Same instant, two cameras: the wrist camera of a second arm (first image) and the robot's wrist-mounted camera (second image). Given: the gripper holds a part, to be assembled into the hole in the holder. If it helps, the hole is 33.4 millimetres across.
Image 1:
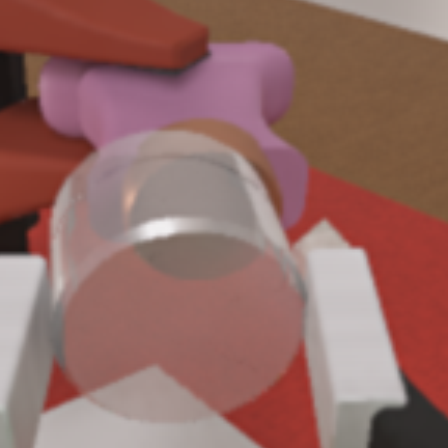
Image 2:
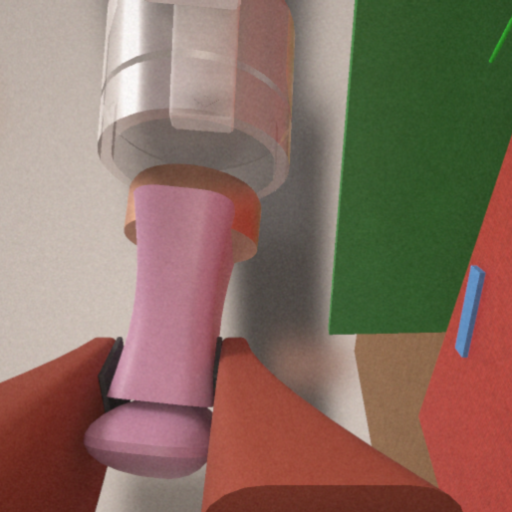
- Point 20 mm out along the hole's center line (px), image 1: [151, 177]
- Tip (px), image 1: [205, 219]
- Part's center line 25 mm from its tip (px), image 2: [184, 306]
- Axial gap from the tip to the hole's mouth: 0.26 cm
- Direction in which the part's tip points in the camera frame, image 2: [0.11, -0.99, 0.08]
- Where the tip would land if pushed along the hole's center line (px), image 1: [208, 227]
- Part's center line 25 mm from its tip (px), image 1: [186, 150]
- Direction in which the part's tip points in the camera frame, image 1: [0.16, 0.62, -0.77]
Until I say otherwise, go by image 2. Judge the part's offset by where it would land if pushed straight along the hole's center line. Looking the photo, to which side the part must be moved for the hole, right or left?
Left
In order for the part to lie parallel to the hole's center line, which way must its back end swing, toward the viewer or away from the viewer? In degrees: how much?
0°
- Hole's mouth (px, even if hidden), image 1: [162, 231]
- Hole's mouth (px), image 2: [195, 167]
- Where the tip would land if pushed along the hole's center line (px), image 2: [197, 185]
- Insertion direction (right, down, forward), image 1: [0.16, 0.57, -0.80]
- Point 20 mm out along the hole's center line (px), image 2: [189, 262]
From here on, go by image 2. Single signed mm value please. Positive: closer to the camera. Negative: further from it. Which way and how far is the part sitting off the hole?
-8.0
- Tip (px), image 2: [197, 196]
